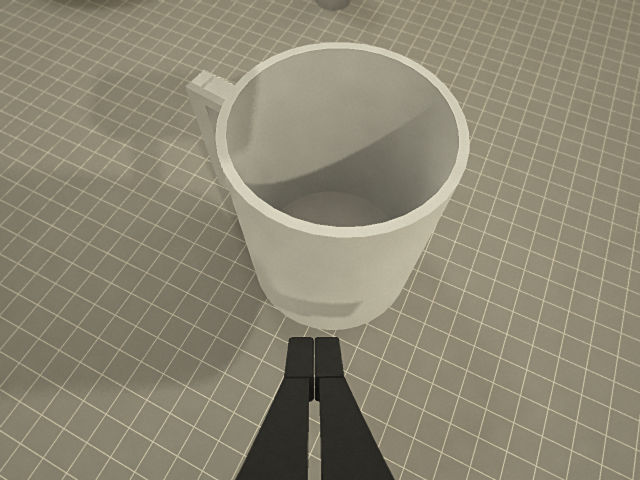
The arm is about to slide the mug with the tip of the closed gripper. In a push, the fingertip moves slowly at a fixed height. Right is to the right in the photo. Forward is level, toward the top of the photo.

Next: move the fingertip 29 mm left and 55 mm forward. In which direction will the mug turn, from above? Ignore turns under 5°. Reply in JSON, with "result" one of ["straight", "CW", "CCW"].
{"result": "CW"}

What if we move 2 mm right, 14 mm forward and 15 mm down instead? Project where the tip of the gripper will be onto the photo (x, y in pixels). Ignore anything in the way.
(318, 324)

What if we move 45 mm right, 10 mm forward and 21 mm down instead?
(417, 337)
